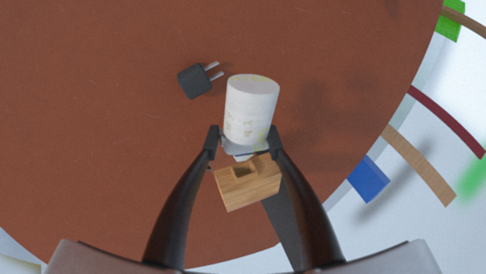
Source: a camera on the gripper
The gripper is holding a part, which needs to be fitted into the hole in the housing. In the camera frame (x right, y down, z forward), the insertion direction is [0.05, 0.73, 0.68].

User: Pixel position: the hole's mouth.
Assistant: x=243, y=169
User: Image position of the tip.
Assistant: x=240, y=158
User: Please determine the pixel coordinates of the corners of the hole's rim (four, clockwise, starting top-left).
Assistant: x=232, y=167, x=250, y=161, x=255, y=171, x=237, y=178
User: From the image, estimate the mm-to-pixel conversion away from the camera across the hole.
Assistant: 0.9
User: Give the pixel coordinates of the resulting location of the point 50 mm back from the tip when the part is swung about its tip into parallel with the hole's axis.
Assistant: x=236, y=107
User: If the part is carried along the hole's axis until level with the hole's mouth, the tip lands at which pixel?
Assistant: x=241, y=171
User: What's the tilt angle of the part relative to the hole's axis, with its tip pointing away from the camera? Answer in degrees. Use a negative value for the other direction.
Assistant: -2
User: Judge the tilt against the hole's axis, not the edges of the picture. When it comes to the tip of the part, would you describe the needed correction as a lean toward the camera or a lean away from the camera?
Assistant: Away
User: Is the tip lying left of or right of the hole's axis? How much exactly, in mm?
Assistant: left, 1.9 mm
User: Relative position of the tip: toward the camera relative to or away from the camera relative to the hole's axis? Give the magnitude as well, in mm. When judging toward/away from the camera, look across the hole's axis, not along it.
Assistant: toward, 1.6 mm
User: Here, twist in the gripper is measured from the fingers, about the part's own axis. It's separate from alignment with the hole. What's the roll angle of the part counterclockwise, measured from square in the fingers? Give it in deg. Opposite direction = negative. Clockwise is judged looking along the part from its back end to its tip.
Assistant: 19
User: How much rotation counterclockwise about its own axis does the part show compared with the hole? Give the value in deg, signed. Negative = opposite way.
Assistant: -3
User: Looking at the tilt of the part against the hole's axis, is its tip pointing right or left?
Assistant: left
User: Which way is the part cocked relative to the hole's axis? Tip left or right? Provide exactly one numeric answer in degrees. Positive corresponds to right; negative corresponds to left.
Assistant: -10
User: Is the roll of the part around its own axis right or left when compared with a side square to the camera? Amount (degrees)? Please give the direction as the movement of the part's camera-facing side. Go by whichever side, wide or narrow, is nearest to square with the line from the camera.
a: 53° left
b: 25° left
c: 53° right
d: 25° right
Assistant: d
